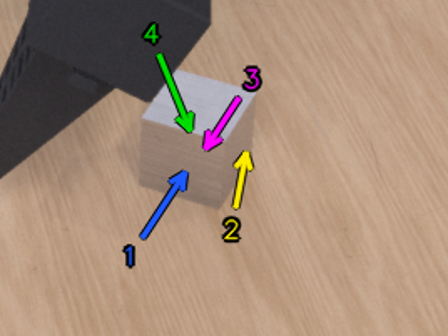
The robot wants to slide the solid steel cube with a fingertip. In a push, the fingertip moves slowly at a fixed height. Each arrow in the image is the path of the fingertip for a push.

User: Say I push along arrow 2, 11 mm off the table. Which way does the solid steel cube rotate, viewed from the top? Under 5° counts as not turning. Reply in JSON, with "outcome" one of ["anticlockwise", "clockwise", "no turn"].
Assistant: {"outcome": "anticlockwise"}
